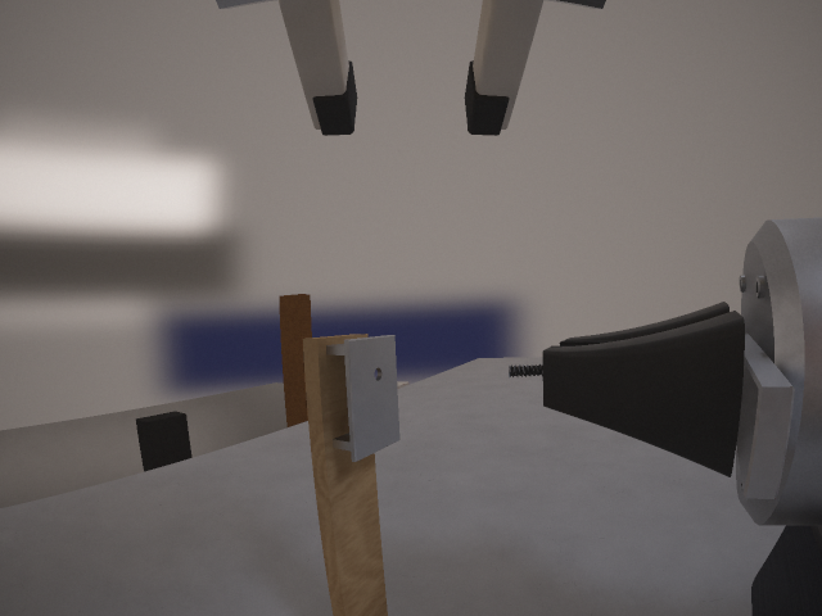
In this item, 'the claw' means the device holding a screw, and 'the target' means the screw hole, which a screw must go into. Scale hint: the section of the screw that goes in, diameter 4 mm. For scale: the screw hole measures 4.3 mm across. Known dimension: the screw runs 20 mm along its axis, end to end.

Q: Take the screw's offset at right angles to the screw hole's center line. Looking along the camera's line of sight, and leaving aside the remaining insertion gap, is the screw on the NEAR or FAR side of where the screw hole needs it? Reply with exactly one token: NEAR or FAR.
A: FAR
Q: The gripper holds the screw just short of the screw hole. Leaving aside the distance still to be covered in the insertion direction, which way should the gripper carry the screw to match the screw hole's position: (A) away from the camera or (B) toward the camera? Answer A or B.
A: B
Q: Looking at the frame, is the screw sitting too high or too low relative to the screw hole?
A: Too high
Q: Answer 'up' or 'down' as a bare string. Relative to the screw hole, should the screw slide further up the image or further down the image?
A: down
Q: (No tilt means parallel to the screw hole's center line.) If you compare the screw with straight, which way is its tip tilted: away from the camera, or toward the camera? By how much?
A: Toward the camera, 14 degrees
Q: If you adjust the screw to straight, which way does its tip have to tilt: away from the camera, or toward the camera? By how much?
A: Away from the camera, 14 degrees
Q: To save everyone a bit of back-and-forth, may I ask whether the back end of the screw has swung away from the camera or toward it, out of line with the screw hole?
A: Away
